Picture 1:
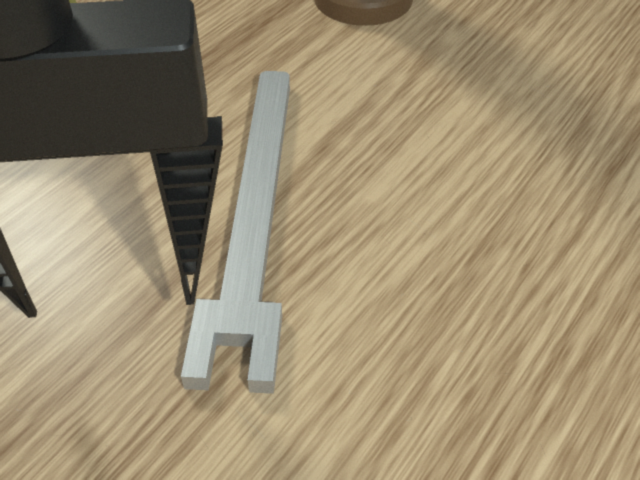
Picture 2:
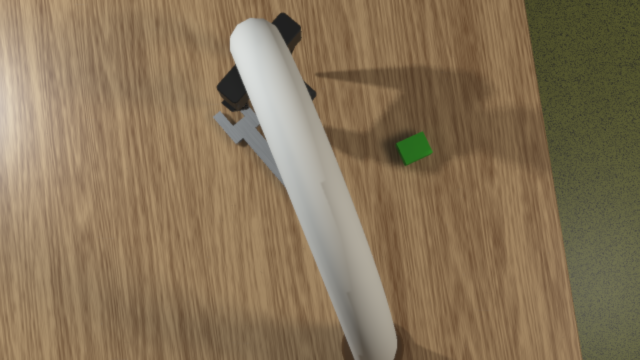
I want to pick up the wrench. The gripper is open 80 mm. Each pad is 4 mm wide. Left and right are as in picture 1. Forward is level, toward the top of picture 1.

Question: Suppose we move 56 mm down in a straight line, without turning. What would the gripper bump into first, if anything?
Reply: The wrench
